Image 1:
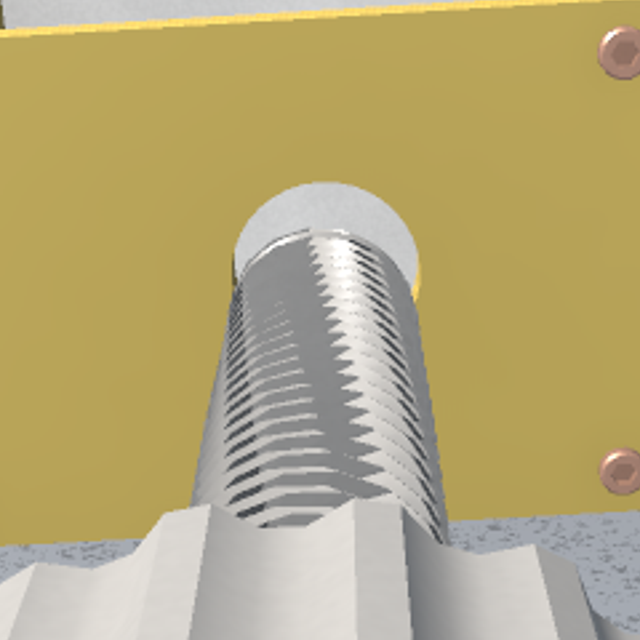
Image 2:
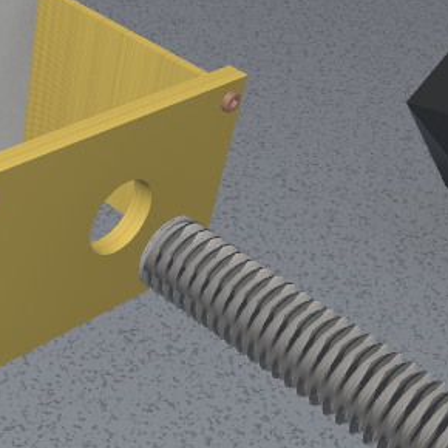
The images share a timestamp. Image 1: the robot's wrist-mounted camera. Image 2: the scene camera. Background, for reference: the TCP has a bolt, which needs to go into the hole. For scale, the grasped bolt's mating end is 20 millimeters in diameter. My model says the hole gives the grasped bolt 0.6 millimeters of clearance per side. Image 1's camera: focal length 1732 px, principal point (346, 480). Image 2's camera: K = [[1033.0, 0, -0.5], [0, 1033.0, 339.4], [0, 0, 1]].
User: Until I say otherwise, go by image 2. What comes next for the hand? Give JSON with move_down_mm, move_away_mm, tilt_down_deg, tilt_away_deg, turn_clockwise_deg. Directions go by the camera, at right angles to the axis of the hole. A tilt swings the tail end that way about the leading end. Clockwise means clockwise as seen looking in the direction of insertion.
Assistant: {"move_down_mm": -0.3, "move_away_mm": 0.1, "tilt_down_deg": 0, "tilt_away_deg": 0, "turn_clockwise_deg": 0}
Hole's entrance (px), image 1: (325, 275)
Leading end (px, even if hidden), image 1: (322, 317)
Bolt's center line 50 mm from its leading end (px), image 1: (317, 507)
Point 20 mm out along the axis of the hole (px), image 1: (324, 329)
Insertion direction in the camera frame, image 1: [-0.01, -0.38, 0.92]
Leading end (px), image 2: (165, 249)
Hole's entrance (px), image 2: (121, 217)
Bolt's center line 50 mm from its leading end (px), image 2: (334, 365)
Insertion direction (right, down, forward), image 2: [-0.64, -0.55, 0.54]
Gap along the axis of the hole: 15 mm
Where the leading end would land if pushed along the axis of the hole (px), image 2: (120, 218)
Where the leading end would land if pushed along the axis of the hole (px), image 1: (323, 276)
